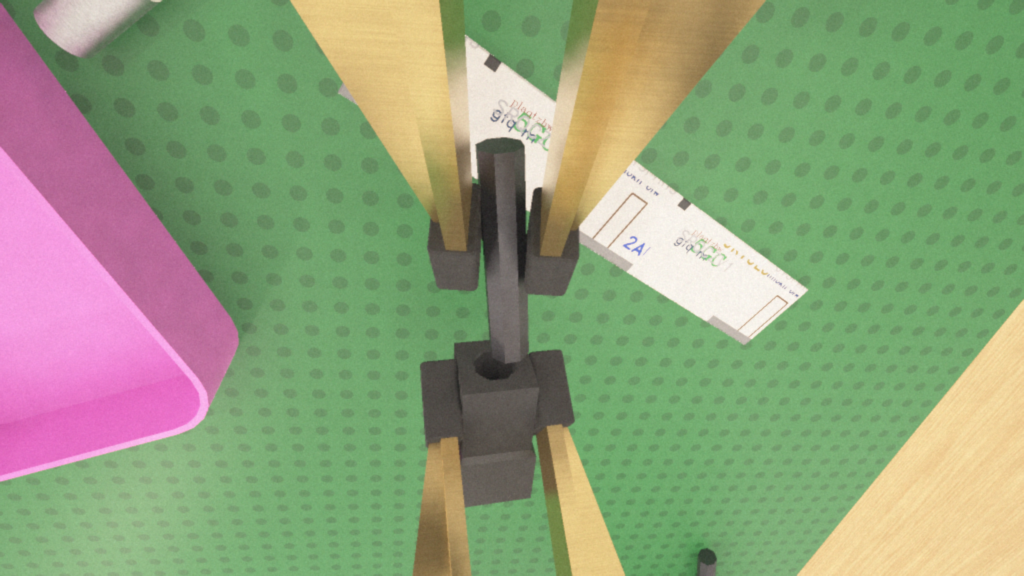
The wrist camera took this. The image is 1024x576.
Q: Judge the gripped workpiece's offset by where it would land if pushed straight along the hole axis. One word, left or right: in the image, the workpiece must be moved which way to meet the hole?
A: left
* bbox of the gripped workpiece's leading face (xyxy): [490, 338, 528, 363]
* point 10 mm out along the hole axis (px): (496, 337)
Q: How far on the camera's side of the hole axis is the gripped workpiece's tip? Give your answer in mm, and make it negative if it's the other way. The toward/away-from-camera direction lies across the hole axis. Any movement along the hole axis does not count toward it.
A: -0.8
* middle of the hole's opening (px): (494, 364)
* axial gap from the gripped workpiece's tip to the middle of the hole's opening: 5.0 mm
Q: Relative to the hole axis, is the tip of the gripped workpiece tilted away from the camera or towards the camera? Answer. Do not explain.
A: towards
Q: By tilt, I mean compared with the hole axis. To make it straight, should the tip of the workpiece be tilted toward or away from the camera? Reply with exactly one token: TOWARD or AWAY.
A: AWAY
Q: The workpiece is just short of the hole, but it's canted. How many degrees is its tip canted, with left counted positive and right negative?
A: -5°
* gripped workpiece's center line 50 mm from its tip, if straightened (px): (521, 188)
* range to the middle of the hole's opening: 15.4 cm
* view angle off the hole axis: 46 degrees
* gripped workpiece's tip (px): (509, 350)
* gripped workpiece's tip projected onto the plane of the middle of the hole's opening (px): (508, 362)
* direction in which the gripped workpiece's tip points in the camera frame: [0.04, 0.82, 0.57]
